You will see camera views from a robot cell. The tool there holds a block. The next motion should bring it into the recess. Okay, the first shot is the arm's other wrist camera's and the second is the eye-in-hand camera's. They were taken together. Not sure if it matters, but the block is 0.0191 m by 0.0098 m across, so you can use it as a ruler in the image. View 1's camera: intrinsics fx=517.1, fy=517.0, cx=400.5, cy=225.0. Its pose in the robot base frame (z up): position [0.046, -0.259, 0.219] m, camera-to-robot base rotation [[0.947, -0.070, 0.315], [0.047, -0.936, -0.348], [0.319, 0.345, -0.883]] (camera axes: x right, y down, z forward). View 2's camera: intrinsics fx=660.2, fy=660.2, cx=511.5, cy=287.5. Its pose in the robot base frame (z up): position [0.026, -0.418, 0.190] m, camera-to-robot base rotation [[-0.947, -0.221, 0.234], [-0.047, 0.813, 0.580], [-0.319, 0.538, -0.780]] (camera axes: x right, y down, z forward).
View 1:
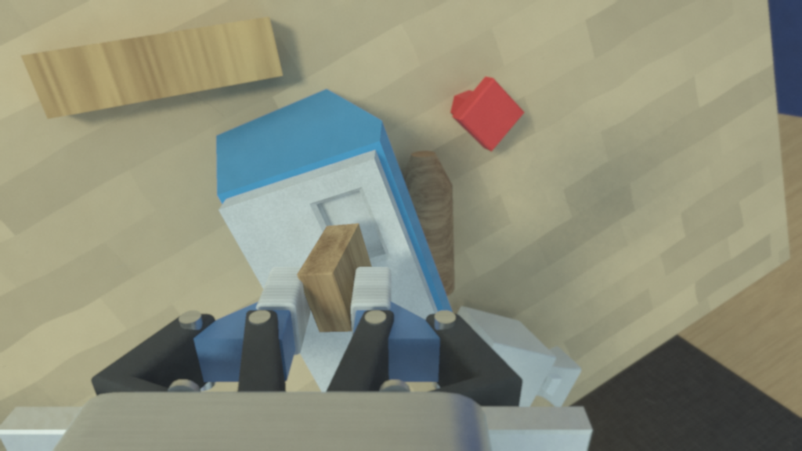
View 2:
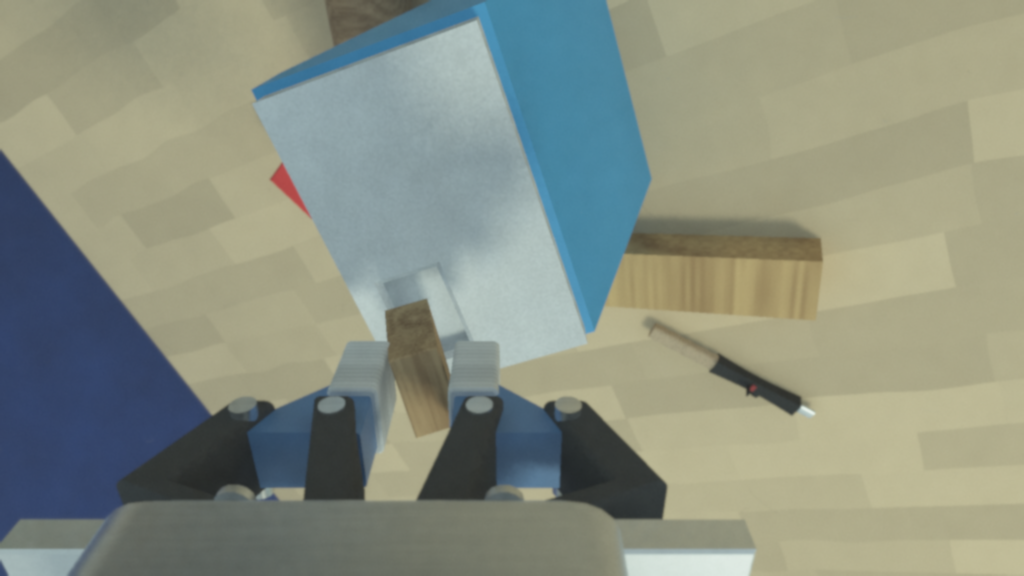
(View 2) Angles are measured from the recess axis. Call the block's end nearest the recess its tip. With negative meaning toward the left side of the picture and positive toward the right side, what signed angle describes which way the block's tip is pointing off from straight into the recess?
-10°

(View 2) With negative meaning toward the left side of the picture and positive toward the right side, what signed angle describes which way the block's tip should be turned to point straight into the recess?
+10°

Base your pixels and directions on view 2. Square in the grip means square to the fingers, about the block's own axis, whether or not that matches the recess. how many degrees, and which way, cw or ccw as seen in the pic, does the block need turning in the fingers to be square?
13° cw

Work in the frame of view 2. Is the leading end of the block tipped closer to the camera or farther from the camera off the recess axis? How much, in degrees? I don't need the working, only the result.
farther, 7°

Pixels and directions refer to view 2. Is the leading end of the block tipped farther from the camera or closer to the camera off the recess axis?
farther

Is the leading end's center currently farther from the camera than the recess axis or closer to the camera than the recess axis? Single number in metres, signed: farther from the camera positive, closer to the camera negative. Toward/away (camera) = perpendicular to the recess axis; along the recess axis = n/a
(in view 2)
-0.0003

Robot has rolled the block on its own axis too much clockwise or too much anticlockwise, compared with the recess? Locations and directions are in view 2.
clockwise

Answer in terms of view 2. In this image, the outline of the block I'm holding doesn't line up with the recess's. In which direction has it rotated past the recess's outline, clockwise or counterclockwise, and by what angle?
Clockwise, 7°.
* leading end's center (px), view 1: [351, 251]
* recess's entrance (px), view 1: [351, 231]
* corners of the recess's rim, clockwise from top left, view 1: [315, 206], [359, 192], [385, 256], [344, 268]
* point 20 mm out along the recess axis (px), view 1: [345, 267]
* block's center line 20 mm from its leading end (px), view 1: [329, 295]
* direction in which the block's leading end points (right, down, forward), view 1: [0.20, -0.52, 0.83]
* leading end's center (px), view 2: [417, 339]
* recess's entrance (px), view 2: [427, 317]
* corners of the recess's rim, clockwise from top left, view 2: [381, 285], [436, 268], [470, 347], [419, 362]
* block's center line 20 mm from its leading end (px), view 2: [425, 385]
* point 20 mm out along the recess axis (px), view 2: [417, 363]
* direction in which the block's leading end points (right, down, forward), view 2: [-0.20, -0.39, 0.90]
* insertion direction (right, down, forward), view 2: [0.00, -0.47, 0.88]
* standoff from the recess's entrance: 0.0110 m
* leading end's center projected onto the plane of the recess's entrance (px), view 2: [423, 315]
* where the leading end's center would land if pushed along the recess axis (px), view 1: [354, 233]

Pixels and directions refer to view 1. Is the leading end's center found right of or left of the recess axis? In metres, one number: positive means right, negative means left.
0.0011

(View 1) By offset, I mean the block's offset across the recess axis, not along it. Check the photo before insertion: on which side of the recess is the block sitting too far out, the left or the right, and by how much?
The right, 1.1 mm
